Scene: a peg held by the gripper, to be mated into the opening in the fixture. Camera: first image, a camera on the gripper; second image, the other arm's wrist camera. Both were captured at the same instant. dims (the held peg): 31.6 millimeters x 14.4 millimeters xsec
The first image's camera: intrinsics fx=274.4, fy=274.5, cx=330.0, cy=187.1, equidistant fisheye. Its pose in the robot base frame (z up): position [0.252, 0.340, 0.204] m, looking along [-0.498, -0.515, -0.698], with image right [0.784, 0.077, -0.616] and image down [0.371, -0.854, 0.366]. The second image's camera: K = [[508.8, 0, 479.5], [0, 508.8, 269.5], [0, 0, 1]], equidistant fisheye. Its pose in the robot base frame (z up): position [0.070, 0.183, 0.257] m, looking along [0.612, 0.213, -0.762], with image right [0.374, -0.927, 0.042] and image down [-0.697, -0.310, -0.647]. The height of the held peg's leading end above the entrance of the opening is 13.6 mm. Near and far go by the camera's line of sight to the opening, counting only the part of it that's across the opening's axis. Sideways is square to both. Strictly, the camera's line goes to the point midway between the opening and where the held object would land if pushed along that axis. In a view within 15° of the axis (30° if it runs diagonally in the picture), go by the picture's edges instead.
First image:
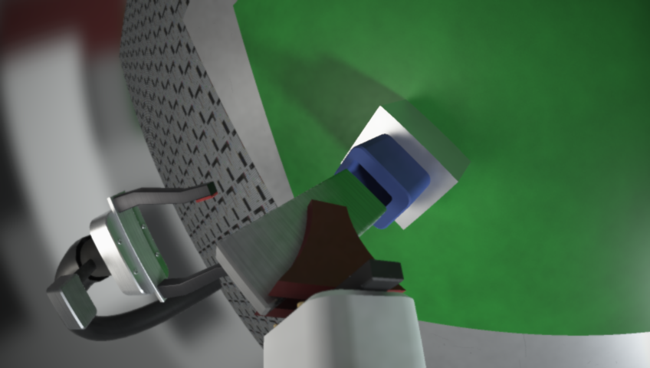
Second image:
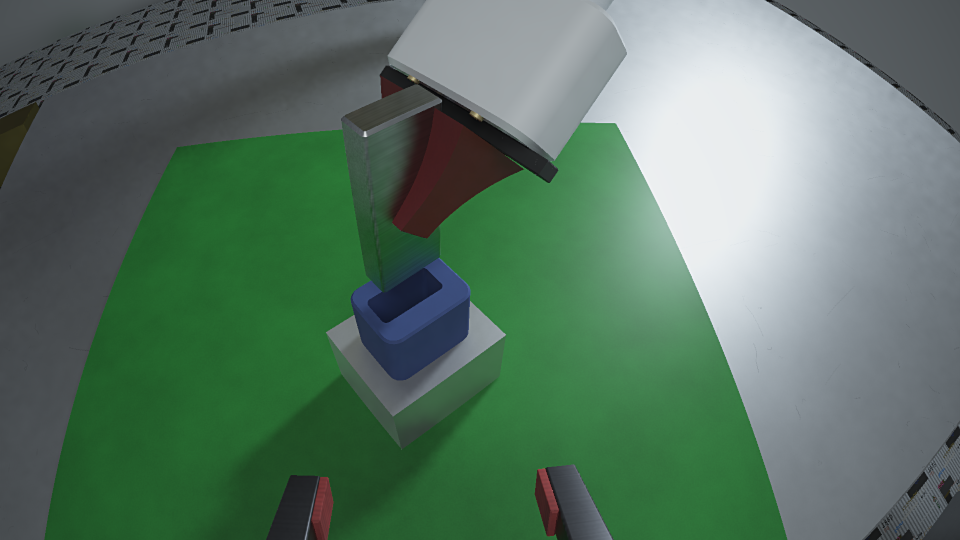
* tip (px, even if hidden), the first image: (361, 195)
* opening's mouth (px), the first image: (367, 186)
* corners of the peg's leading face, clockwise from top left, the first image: (347, 169), (386, 207), (375, 219), (339, 183)
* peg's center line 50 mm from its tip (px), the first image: (296, 241)
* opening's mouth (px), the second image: (405, 294)
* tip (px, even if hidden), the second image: (403, 266)
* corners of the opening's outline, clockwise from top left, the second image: (365, 302), (423, 266), (444, 286), (385, 324)
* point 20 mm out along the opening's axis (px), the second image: (401, 265)
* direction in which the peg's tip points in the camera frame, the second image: [-0.06, 0.62, 0.78]
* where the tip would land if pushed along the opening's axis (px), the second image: (405, 285)
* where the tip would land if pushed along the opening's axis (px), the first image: (374, 186)
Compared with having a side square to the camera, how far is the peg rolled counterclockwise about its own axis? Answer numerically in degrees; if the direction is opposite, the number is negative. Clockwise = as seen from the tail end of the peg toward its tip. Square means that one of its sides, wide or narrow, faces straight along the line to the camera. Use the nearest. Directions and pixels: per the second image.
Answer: 34.1
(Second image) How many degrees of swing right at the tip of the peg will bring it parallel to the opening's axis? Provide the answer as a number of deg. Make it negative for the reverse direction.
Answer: 0.9
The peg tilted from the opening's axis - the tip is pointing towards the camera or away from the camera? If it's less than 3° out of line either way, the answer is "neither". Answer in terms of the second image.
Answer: neither
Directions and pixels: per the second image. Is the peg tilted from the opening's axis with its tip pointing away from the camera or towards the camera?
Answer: away
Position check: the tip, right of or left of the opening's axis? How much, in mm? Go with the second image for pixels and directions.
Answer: right, 0.7 mm
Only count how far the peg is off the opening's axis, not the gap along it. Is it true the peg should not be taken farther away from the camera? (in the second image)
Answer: Yes
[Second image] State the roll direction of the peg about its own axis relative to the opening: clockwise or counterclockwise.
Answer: counterclockwise
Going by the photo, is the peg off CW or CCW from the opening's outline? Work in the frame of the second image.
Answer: It's off 2.1° CCW.
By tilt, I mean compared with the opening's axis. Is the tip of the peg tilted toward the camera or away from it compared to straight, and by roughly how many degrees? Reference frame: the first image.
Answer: Toward the camera, 2.2°
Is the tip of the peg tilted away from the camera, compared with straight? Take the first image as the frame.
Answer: No
